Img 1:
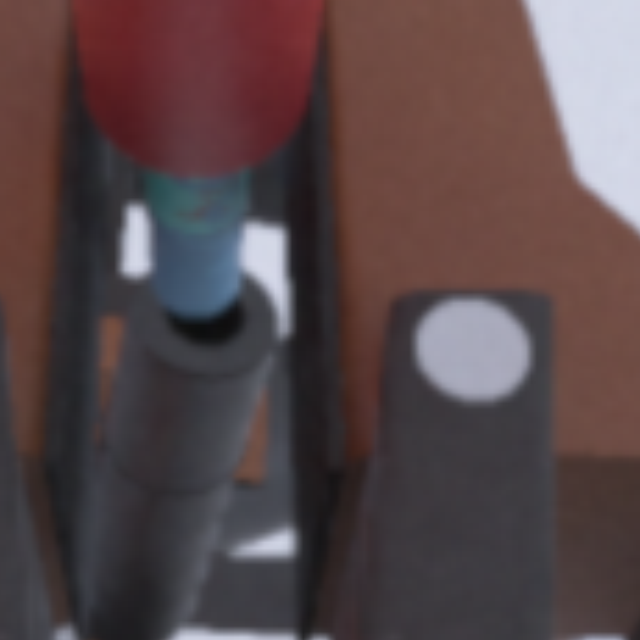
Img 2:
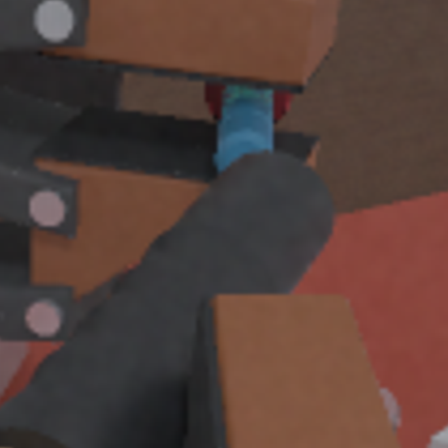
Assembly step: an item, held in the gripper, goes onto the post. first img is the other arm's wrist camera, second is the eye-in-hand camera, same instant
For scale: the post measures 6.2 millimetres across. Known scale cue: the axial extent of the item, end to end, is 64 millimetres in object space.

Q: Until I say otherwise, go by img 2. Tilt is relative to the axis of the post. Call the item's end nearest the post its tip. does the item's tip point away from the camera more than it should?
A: no
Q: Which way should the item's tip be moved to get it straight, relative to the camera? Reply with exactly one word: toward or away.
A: away
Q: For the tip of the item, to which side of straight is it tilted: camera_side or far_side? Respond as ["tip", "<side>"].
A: ["tip", "camera_side"]
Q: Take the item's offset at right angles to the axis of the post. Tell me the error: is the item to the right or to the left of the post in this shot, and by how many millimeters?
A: To the right, 3 millimeters
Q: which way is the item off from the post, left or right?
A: right
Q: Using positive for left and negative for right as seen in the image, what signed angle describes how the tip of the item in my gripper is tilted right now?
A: -19.7°
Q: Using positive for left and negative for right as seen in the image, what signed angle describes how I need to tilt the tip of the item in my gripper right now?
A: 19.7°
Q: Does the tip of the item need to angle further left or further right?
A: Further left
